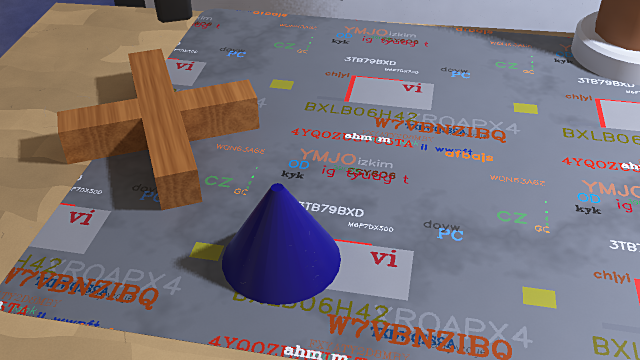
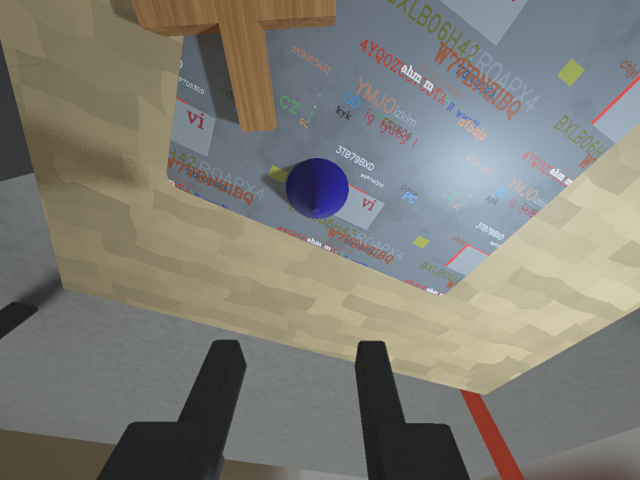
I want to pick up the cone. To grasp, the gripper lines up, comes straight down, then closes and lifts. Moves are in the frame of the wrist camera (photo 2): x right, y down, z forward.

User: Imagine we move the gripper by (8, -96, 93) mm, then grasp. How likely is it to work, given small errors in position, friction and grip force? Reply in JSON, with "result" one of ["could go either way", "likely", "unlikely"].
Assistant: {"result": "could go either way"}

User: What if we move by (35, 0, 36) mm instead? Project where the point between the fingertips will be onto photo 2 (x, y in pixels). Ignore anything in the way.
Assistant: (361, 323)

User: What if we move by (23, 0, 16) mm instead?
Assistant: (346, 337)

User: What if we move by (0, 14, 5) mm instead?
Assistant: (300, 375)

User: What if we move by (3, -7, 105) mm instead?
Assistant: (313, 288)
